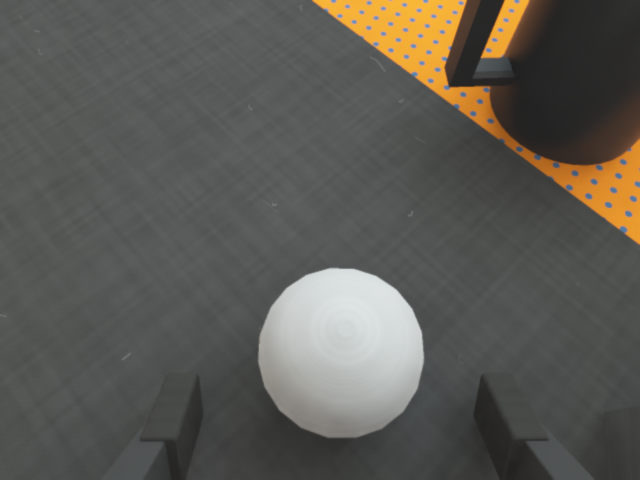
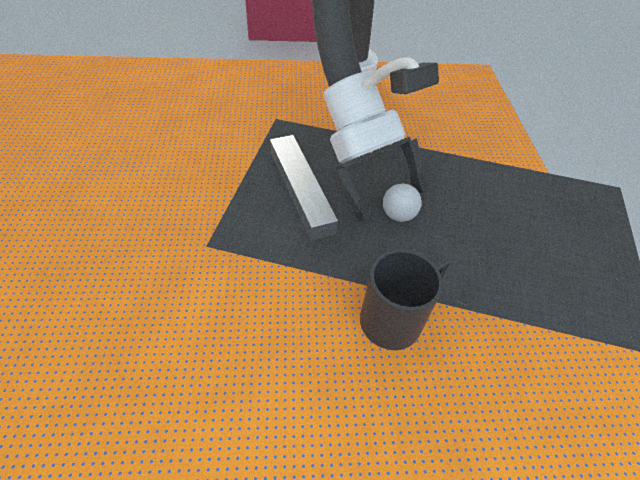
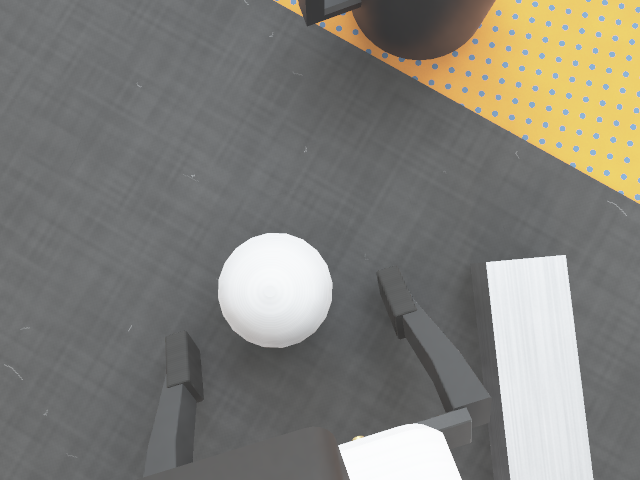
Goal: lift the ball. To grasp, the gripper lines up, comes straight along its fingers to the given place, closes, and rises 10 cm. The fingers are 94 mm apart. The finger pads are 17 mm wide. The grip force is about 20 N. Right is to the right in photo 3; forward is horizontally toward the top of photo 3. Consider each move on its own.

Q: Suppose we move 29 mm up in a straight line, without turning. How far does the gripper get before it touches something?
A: All the way

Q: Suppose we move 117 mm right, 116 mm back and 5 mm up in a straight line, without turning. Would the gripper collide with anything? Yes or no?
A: Yes

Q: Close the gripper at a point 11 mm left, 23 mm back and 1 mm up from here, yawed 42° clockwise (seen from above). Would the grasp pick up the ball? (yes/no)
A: no

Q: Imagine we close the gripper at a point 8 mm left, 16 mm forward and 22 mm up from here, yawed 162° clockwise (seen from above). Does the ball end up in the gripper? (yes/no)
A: yes

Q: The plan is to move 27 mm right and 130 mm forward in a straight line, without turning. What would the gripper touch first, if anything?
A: The ball

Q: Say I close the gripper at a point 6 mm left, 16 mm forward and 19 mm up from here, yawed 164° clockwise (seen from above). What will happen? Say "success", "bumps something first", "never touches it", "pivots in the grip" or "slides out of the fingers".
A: success

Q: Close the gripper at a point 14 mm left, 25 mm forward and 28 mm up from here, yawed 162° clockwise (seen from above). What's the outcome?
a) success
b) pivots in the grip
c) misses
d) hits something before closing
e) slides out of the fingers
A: e

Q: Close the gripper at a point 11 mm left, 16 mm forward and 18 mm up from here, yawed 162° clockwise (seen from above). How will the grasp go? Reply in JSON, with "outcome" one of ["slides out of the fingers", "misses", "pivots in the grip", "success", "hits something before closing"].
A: {"outcome": "success"}

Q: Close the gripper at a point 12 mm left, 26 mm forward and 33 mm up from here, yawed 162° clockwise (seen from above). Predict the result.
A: It slips out as the fingers close.

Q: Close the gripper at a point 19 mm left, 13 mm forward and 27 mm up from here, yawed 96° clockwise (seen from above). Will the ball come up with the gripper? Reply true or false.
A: false
